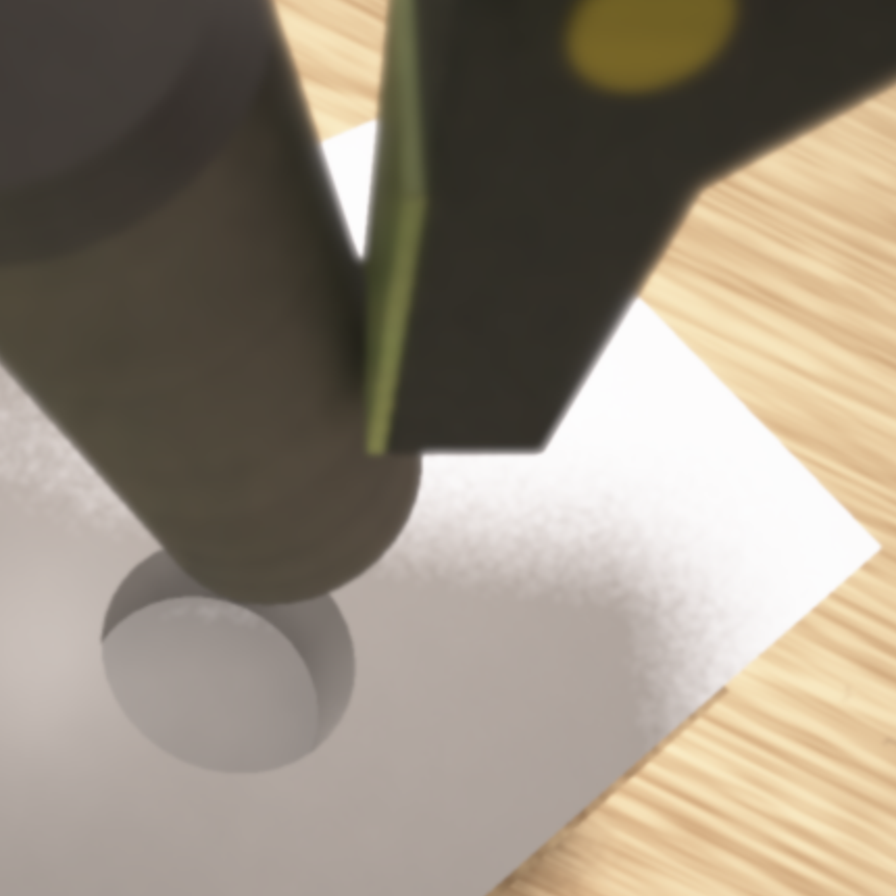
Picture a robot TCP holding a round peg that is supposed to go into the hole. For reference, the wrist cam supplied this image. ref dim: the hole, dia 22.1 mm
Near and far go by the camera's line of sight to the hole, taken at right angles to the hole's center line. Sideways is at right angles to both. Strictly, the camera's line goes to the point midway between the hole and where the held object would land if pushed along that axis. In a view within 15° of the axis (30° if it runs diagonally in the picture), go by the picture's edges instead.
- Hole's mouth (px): (231, 650)
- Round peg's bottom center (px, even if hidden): (291, 487)
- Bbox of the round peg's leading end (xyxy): [190, 392, 397, 587]
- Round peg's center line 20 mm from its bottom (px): (199, 327)
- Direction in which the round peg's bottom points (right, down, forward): [0.26, 0.34, 0.90]
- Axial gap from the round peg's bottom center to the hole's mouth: 24 mm
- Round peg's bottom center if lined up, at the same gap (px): (306, 506)
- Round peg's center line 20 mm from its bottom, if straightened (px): (385, 294)
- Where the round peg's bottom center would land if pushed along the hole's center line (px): (219, 634)

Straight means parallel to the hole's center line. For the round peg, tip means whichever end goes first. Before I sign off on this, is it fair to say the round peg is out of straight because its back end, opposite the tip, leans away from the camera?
No

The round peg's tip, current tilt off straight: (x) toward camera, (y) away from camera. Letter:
y

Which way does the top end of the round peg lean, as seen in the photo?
Left

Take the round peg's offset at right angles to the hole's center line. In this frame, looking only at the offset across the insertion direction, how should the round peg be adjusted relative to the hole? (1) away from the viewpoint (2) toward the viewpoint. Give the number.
2

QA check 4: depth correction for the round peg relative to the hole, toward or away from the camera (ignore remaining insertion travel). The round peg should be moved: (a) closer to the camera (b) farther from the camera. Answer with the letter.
a
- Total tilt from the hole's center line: 30.2 deg
